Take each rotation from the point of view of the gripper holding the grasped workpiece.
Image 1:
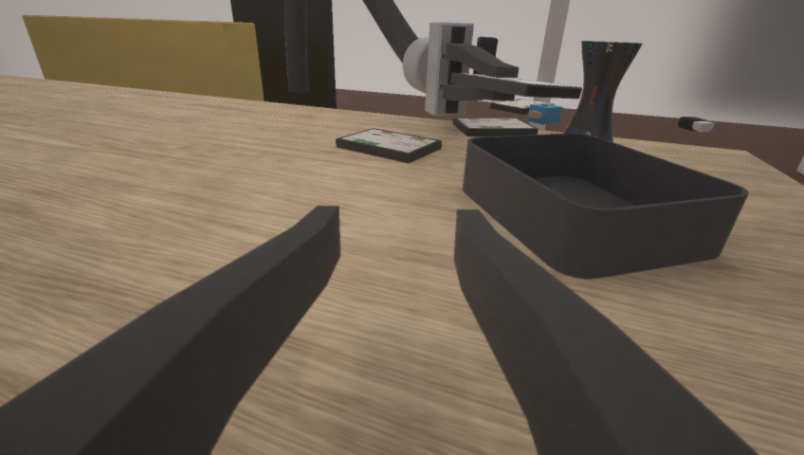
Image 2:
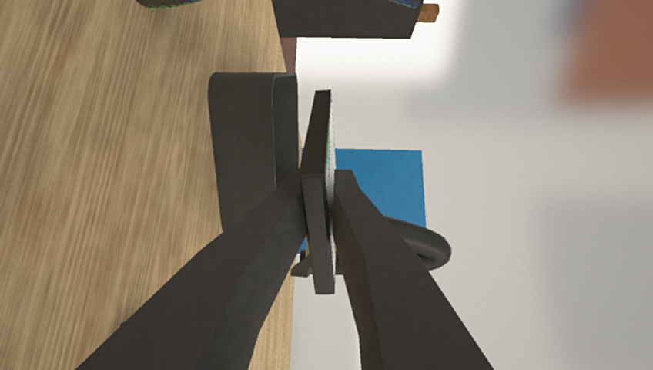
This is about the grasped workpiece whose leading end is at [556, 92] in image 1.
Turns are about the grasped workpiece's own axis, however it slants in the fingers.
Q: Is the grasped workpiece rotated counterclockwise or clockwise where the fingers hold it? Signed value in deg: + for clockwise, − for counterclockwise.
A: -4

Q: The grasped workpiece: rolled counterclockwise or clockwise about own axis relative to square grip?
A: counterclockwise
